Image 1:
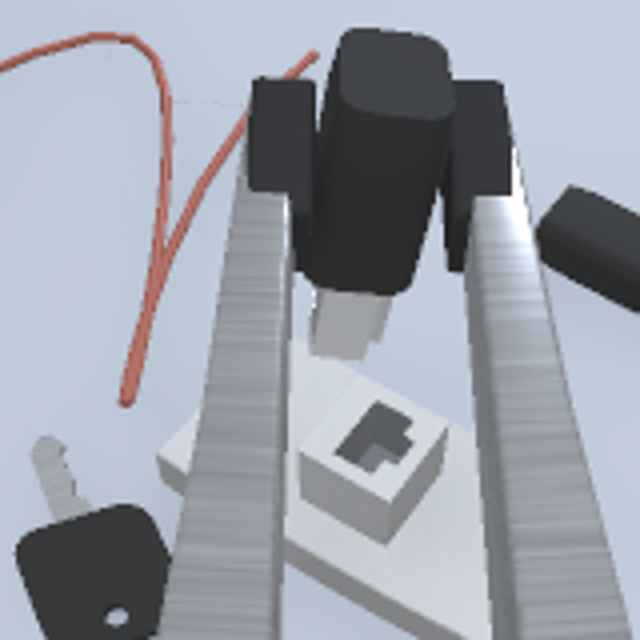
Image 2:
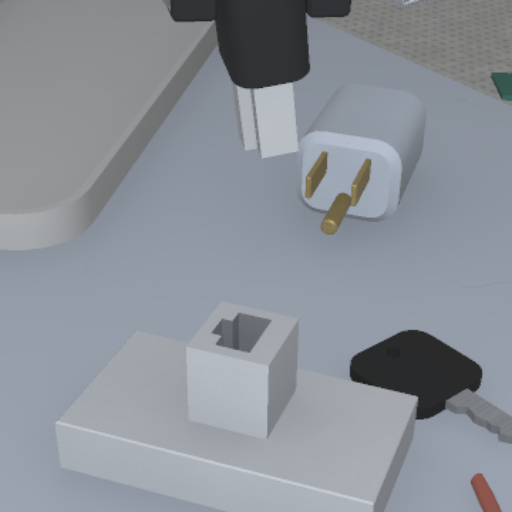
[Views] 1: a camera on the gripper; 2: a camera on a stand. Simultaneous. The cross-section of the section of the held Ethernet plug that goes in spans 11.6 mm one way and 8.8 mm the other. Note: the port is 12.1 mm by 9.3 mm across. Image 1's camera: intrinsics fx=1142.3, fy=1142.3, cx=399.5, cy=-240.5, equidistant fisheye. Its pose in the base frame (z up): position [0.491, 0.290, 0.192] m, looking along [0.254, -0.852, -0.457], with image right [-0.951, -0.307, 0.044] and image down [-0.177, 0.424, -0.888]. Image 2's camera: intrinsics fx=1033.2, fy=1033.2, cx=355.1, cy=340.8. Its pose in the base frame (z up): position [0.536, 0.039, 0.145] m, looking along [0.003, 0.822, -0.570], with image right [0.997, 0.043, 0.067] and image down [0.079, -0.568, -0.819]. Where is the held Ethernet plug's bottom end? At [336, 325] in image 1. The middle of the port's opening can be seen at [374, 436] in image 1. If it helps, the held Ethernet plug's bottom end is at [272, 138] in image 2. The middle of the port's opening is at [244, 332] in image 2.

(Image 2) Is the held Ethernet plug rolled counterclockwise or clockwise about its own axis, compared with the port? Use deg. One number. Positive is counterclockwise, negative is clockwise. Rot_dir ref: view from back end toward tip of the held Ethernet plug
33.8

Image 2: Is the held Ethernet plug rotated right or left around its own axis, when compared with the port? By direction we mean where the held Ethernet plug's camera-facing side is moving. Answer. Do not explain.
right
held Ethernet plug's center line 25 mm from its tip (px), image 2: [258, 6]

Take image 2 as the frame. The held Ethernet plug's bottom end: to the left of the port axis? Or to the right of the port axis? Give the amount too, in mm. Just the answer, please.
right, 4.7 mm

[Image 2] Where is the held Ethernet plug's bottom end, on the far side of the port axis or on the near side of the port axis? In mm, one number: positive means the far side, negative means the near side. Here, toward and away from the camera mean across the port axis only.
5.6
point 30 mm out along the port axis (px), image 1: [380, 333]

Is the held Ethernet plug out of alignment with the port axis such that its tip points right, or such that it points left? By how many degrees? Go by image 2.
right, 6.4 degrees

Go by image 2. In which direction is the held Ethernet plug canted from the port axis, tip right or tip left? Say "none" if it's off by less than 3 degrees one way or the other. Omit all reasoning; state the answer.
right
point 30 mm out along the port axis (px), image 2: [244, 193]
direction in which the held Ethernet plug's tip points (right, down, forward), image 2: [0.04, 0.72, 0.69]
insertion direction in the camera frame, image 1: [-0.04, 0.89, 0.46]
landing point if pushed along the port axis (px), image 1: [335, 460]
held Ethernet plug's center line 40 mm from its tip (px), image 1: [393, 81]

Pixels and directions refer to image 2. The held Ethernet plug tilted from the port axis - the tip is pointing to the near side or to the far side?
far side

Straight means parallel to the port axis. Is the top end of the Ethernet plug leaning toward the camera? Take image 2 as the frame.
Yes
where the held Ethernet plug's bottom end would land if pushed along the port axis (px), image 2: [268, 316]

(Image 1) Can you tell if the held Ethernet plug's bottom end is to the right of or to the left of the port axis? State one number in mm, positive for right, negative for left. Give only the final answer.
-5.7

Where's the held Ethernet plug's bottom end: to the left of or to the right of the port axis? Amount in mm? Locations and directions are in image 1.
left, 5.7 mm
